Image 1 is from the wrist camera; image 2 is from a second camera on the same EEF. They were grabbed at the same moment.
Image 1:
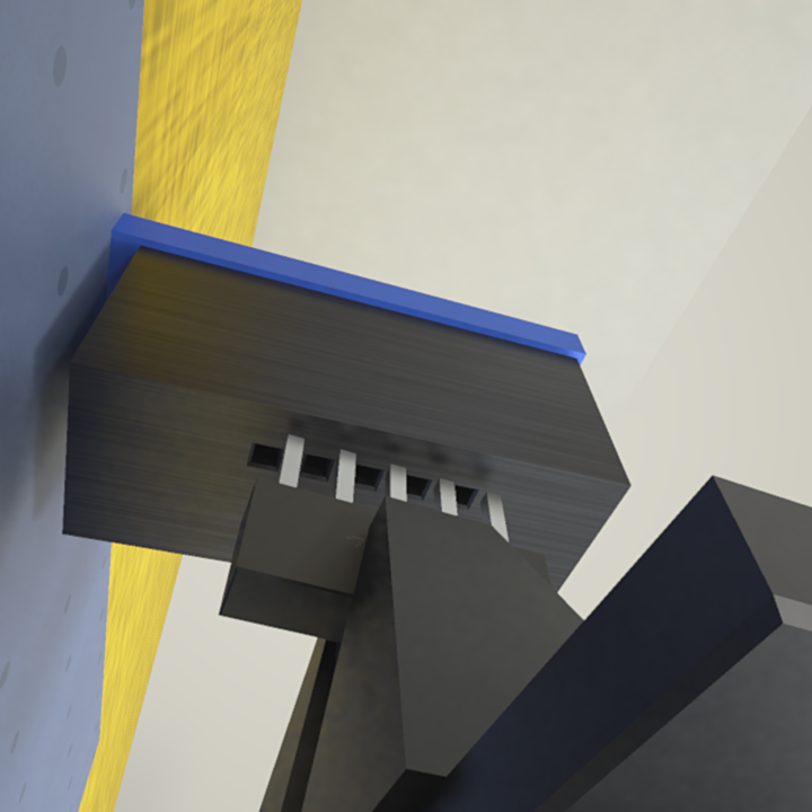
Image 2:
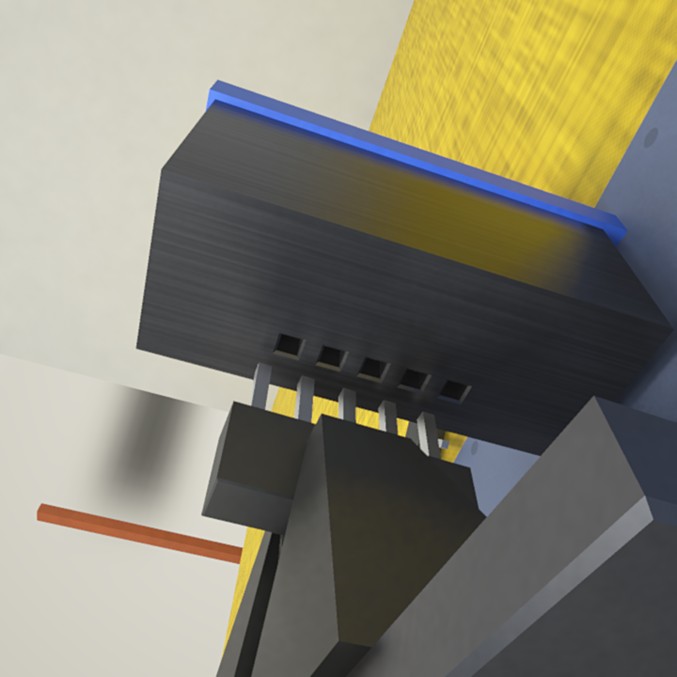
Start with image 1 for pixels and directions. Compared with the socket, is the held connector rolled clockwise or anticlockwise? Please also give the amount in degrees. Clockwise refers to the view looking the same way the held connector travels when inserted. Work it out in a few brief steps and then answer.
Across its leading end, its midline runs from (286,440) to (497,500)
Matched to the socket, that would run from (284,445) to (500,495)
So it's rolled about 4° clockwise
Final answer: 4° clockwise

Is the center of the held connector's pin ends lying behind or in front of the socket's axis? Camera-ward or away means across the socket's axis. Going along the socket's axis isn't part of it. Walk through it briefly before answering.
Image 1: leading end at (395,471), socket at (365,477)
Image 2: leading end at (347,394), socket at (373,369)
Let g be the gap along the axis, d the offset away from image 1's camera, and s the offset to the right in image 1
s ≈ 4.7 mm
In image 1 it looks -1.0 mm out along the axis: 0.68 g + 0.73 d - 0.02 s = -1.0
In image 2 it looks 4.4 mm out along the axis: 0.64 g - 0.77 d - 0.04 s = 4.4
Solving: g = 2.7 mm, d = -3.7 mm
Final answer: In front

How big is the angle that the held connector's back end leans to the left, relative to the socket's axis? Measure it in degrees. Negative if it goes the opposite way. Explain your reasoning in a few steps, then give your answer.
Leading end at (395,471)
10 mm back along its center line: (395,518)
If it were straight, that would be at (397,519)
The difference has a component of 2.1 px to the left
At about 7.07 px/mm, that's 2.1 / 7.07 = 0.3 mm
Its back end leans asin(0.3 / 10) = 2° that way, so its leading end points to the right
Final answer: +2

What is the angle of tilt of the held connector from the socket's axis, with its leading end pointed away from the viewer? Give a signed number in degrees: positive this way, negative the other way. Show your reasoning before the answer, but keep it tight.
Leading end at (395,471)
10 mm back along its center line: (395,518)
If it were straight, that would be at (397,519)
The difference has a component of 1.0 px toward the viewer
At about 4.95 px/mm, that's 1.0 / 4.95 = 0.2 mm
Its back end leans asin(0.2 / 10) = 1° that way, so its leading end points away from the viewer
Final answer: +1

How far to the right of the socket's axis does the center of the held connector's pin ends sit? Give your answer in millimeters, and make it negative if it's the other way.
+4.7

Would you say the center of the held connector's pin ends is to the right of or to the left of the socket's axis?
Right
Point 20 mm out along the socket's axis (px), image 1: (365,578)
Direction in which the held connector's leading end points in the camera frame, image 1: [-0.01, -0.59, 0.81]
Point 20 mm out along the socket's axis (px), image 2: (374,452)
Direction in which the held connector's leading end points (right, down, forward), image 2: [0.01, -0.61, 0.79]
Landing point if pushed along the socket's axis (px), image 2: (347,384)
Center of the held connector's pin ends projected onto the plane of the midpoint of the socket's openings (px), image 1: (395,459)
